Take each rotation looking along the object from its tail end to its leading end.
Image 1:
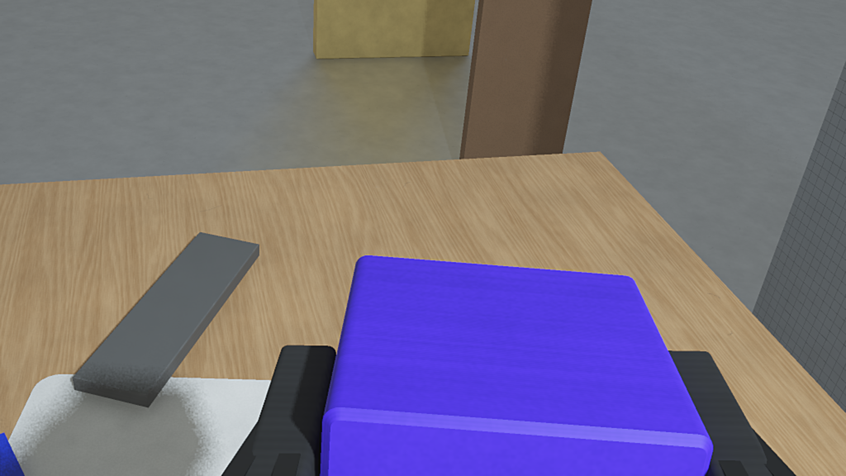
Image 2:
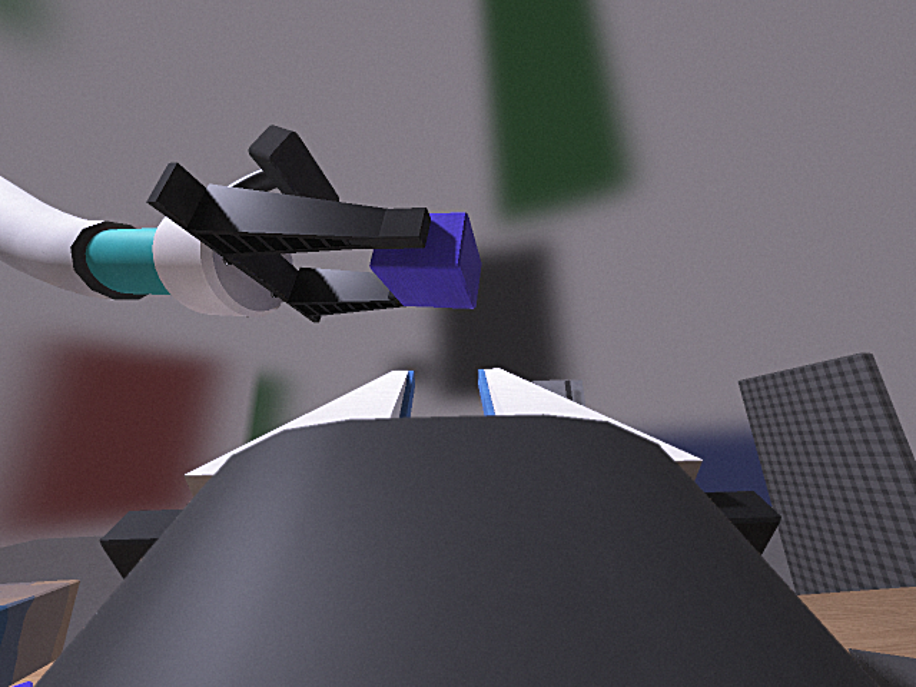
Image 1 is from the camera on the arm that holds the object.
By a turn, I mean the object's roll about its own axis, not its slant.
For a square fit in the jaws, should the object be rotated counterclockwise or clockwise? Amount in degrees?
4 degrees counterclockwise
